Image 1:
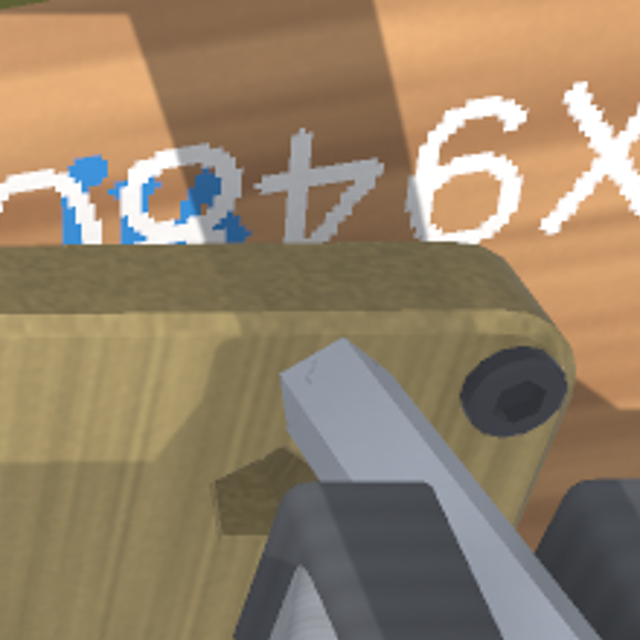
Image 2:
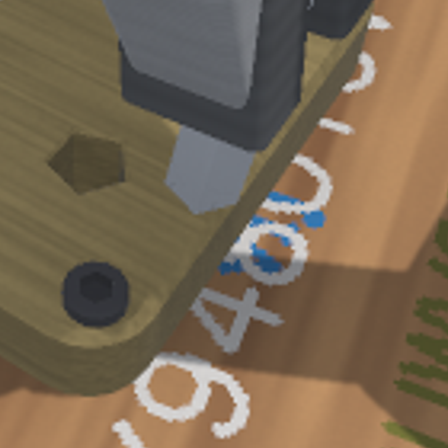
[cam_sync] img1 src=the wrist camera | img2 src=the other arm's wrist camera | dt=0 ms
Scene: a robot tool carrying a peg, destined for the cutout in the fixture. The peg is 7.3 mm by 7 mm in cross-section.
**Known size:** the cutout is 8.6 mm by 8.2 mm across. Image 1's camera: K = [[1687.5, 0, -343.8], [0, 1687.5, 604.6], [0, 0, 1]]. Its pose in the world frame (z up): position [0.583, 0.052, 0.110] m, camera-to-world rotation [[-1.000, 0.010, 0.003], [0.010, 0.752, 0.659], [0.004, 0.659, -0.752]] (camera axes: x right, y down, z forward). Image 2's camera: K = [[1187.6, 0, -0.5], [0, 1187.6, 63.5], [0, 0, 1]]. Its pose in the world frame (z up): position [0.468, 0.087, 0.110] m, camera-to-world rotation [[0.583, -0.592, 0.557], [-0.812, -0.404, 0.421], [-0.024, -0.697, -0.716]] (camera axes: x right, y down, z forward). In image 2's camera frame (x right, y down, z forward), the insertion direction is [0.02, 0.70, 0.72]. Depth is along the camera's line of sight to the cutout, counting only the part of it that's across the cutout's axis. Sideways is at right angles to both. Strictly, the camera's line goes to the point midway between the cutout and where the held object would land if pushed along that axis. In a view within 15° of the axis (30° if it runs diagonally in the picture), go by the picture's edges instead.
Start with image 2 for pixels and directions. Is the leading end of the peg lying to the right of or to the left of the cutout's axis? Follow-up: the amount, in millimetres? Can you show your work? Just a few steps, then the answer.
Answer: Leading end at (202, 185), cutout at (89, 159)
Gap along the axis ≈ 4.6 mm
Pushed straight in, it lands at (197, 213)
Its miss has a component of 113.1 px to the right
Scale that way ≈ 9.57 px/mm
Offset = 113.1 / 9.57 = 11.8 mm
=> 11.8 mm right

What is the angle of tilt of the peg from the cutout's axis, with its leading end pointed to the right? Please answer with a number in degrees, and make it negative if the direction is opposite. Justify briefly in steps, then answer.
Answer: Leading end at (202, 185)
10 mm back along its center line: (222, 125)
If it were straight, that would be at (212, 119)
The difference has a component of 9.9 px to the right
At about 10.79 px/mm, that's 9.9 / 10.79 = 0.9 mm
Its rear end leans asin(0.9 / 10) = 5° that way, so its leading end points to the left
=> -5

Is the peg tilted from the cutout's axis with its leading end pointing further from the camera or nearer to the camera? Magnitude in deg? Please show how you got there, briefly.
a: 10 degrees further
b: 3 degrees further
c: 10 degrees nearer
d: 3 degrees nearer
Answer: Leading end at (202, 185)
10 mm back along its center line: (222, 125)
If it were straight, that would be at (212, 119)
The difference has a component of 4.4 px nearer to the camera
At about 7.91 px/mm, that's 4.4 / 7.91 = 0.6 mm
Its rear end leans asin(0.6 / 10) = 3° that way, so its leading end points further from the camera
=> b

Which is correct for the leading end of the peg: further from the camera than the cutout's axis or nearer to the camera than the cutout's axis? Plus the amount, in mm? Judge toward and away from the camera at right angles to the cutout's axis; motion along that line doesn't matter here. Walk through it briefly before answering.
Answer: Image 2: leading end at (202, 185), cutout at (89, 159)
Image 1: leading end at (329, 387), cutout at (270, 500)
Let g be the gap along the axis, d the offset away from image 2's camera, and s the offset to the right in image 2
s ≈ 11.8 mm
In image 2 it looks -2.0 mm out along the axis: 0.64 g + 0.77 d - 0.06 s = -2.0
In image 1 it looks 6.3 mm across the axis (right is positive): -1.0 d + 0.07 s = 6.3
Solving: g = 4.6 mm, d = -5.5 mm
=> 5.5 mm nearer
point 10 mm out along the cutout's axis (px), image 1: (310, 588)
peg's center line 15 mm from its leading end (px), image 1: (414, 505)
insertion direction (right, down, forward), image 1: [0.00, -0.66, 0.75]
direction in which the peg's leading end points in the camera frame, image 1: [-0.01, -0.57, 0.82]
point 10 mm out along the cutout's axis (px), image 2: (92, 96)
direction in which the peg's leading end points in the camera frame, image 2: [-0.06, 0.65, 0.76]
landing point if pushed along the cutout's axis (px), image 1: (309, 350)
